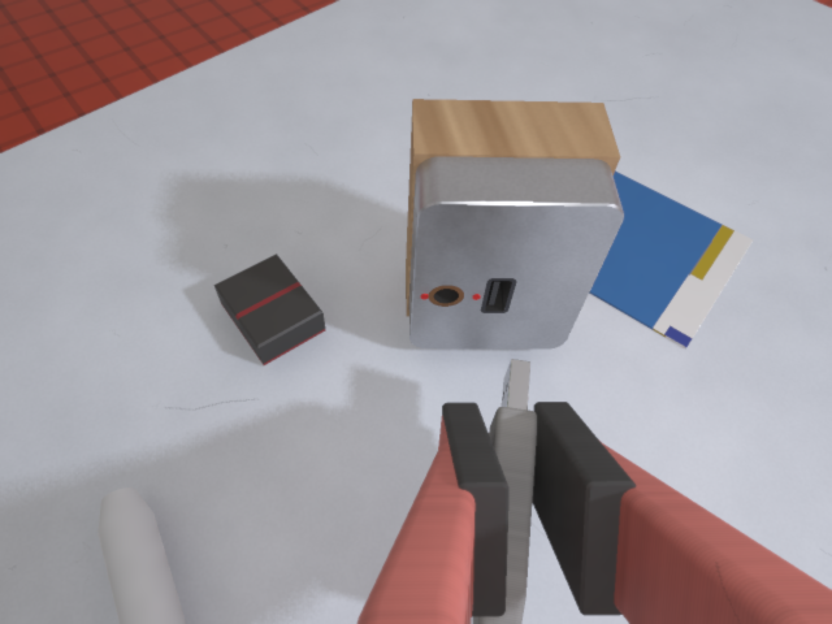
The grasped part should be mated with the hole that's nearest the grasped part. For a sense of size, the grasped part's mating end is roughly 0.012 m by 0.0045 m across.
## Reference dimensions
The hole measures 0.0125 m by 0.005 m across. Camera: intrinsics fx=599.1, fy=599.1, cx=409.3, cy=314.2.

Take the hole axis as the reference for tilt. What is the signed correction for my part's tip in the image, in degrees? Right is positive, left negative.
-11°
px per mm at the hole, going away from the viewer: 2.4
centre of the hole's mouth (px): [498, 296]
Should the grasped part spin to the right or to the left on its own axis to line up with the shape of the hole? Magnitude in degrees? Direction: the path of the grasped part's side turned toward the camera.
right, 1°
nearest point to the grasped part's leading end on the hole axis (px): [506, 363]
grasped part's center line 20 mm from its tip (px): [509, 454]
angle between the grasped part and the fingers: 52°
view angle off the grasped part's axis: 67°
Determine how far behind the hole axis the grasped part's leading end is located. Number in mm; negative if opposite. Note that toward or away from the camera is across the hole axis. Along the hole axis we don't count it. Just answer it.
3.8
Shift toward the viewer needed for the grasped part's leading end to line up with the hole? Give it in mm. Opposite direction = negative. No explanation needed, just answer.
3.8
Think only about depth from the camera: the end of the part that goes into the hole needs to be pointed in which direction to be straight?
Away from the camera
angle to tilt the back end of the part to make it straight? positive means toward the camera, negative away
+5°
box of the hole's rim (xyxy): [484, 280, 512, 311]
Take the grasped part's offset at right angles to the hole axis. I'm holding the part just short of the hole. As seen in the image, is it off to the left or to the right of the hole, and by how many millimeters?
To the right, 2.3 mm
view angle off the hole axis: 54°
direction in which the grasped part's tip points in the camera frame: [0.16, -0.87, 0.46]
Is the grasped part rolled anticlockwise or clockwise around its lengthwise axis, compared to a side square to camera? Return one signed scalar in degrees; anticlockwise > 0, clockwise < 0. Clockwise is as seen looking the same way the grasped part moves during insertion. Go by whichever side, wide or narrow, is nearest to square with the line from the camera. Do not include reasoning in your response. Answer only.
-7
